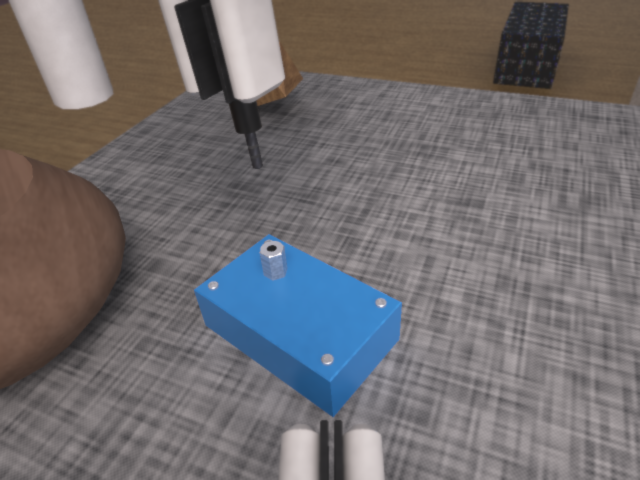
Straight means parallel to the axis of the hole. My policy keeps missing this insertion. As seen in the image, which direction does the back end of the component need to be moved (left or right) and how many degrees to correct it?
Right, 3.5 degrees
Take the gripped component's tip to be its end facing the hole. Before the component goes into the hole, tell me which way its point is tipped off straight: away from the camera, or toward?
Toward
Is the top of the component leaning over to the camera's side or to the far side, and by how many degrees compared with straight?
To the far side, 3.2 degrees.
